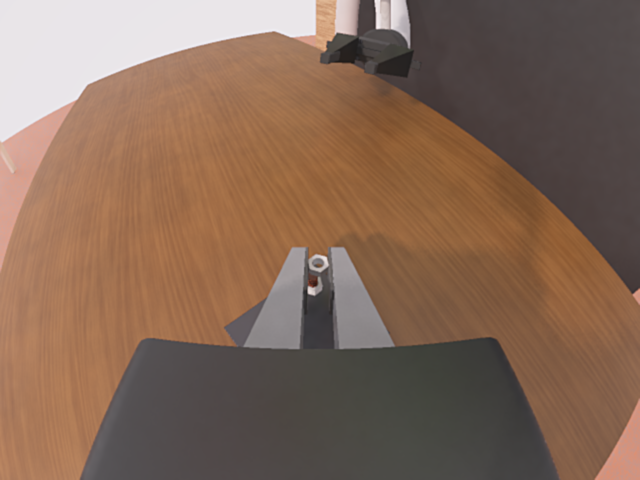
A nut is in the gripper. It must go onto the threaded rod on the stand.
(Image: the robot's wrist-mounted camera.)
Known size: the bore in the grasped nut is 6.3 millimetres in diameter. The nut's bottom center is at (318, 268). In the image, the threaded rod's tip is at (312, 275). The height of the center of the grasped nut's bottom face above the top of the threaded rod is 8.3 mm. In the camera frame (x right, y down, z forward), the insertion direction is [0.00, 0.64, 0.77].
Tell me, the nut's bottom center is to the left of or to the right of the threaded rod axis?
Right
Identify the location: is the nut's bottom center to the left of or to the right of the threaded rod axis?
Right
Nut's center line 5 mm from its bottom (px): (318, 263)
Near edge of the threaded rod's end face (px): (312, 280)
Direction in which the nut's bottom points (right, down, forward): [0.00, 0.64, 0.77]
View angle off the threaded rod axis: 32°
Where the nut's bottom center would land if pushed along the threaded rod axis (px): (318, 277)
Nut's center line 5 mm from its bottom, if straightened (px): (318, 263)
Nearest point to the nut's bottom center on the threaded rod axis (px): (312, 267)
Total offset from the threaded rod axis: 3.0 mm
